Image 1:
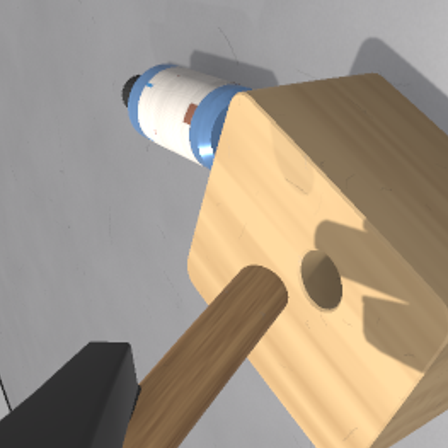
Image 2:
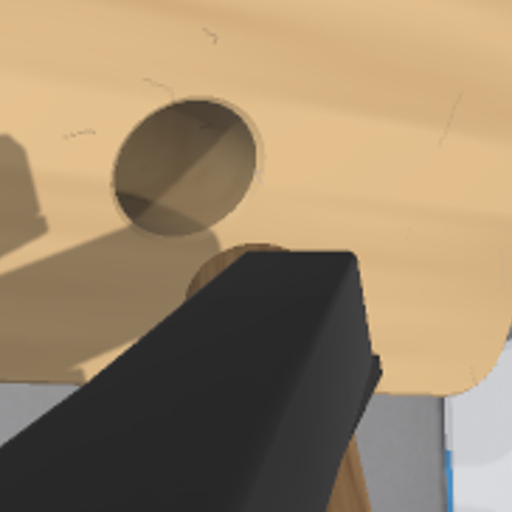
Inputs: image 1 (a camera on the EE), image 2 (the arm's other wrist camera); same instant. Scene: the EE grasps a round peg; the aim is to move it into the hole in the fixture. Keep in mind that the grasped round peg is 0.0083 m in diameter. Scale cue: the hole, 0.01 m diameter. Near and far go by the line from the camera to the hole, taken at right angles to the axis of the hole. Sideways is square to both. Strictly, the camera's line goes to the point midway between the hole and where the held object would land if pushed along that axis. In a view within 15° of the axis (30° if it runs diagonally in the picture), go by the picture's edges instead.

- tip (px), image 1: (262, 289)
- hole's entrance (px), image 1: (319, 280)
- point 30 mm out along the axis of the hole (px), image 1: (156, 345)
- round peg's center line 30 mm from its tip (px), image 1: (144, 432)
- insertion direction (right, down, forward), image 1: [0.72, -0.30, 0.63]
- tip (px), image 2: (255, 305)
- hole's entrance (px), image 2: (190, 170)
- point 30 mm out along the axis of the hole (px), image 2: (428, 336)
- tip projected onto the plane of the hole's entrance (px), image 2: (161, 233)
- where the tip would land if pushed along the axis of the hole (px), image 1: (330, 263)

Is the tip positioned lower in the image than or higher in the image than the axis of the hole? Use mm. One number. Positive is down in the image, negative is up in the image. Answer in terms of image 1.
-2

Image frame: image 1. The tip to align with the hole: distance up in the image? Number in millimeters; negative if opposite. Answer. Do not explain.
-2

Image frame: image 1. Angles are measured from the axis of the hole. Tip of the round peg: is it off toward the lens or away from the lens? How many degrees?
Away from the lens, 15°

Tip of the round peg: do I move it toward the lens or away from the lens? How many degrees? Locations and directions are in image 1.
Toward the lens, 15°

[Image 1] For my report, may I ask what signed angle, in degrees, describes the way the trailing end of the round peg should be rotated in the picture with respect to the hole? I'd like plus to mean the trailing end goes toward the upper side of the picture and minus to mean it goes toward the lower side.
+21°

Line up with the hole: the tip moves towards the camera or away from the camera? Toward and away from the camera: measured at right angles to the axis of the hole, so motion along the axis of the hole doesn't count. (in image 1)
away

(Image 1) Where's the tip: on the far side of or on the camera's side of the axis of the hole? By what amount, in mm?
camera's side, 4 mm
